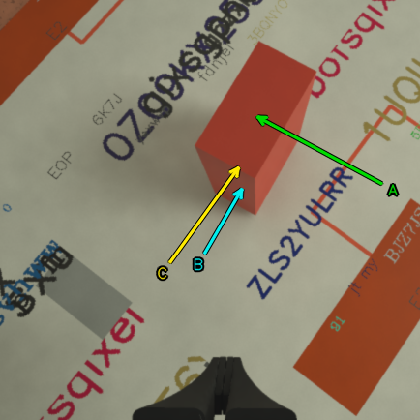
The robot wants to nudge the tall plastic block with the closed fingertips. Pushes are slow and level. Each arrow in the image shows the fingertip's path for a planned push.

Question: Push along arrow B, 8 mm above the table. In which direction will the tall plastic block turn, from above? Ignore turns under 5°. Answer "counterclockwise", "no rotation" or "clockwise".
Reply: no rotation
